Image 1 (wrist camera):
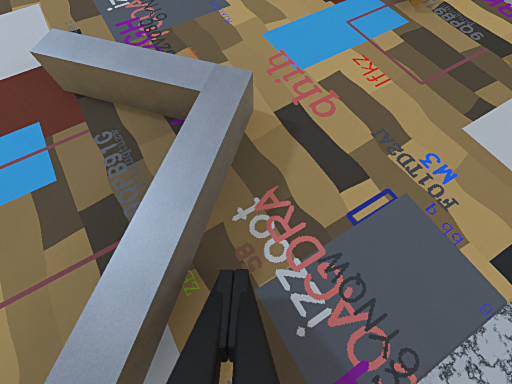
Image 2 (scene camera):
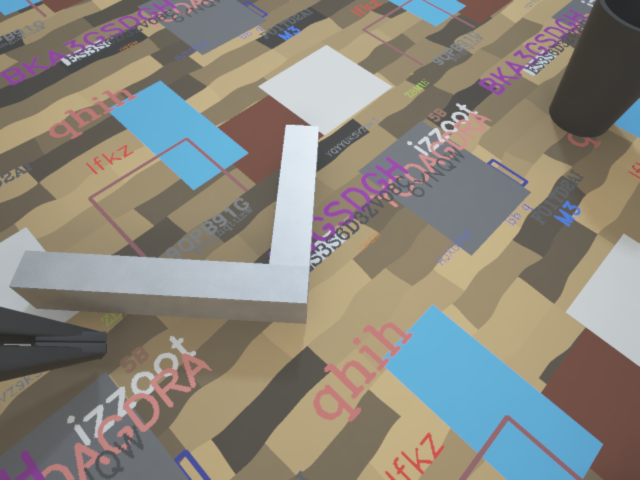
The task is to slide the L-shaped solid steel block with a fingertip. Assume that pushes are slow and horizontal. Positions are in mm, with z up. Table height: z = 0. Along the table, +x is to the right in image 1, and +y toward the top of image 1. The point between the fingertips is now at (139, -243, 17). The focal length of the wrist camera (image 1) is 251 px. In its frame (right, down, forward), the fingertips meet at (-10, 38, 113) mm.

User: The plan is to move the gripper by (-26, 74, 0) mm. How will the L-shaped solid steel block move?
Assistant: It slides along with almost no turn.

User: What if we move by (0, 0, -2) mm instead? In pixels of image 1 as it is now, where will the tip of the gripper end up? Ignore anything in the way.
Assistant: (234, 276)

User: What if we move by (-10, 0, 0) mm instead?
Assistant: (211, 276)
